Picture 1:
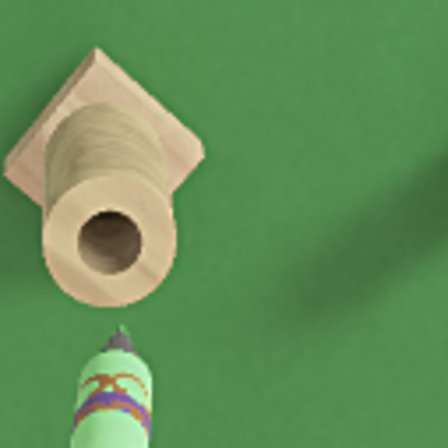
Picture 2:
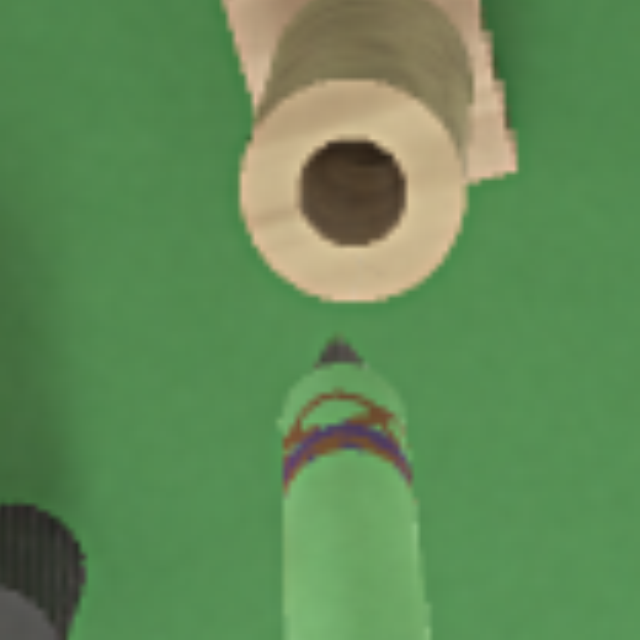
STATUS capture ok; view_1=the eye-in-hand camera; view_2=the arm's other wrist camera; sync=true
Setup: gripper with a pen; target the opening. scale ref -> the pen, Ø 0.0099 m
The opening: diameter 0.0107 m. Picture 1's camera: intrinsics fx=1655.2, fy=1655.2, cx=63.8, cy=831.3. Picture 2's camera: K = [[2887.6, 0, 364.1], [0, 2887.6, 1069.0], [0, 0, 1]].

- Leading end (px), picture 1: (121, 328)
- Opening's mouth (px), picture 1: (109, 243)
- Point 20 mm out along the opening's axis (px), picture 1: (113, 293)
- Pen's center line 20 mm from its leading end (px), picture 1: (115, 383)
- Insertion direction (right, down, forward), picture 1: [-0.01, -0.66, 0.75]
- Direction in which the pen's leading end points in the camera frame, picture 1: [0.07, -0.62, 0.78]
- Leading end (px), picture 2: (337, 338)
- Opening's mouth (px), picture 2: (352, 192)
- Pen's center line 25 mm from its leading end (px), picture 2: (344, 442)
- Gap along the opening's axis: 0.0354 m
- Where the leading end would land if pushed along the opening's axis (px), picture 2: (359, 205)
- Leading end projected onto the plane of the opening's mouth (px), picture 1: (113, 235)
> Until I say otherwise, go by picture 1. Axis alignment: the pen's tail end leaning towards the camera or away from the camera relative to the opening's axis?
Towards
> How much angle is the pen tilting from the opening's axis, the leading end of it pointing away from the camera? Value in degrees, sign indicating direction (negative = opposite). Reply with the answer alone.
3
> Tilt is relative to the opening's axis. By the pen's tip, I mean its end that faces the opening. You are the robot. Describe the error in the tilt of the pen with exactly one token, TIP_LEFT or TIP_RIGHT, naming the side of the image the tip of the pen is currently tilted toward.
TIP_RIGHT
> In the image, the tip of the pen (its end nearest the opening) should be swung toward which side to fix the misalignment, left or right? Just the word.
left
